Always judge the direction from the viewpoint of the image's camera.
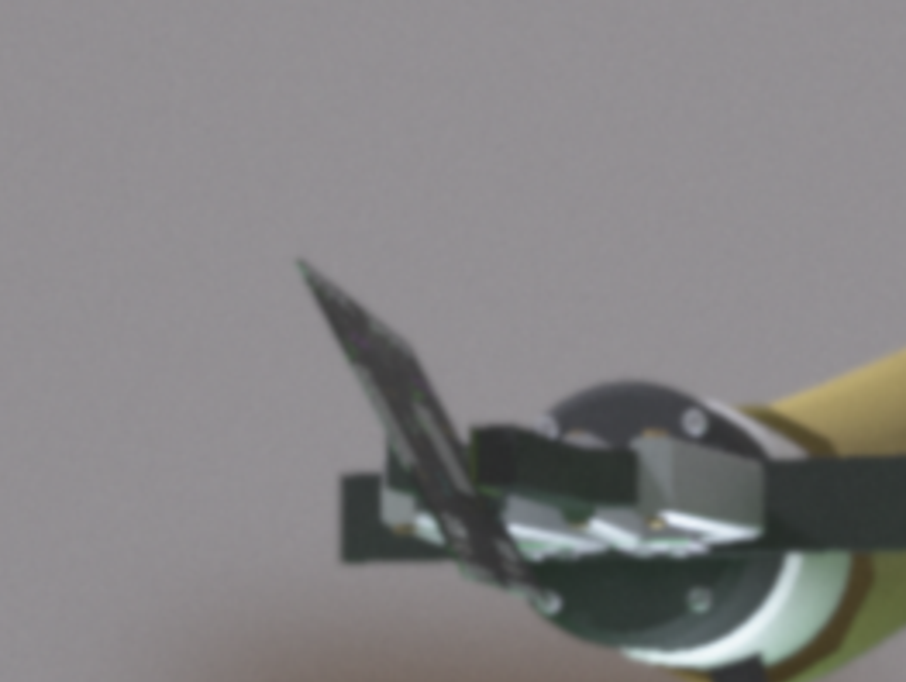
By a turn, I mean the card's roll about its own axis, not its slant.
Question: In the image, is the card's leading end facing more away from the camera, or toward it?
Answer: Toward
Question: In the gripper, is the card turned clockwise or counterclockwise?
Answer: Counterclockwise
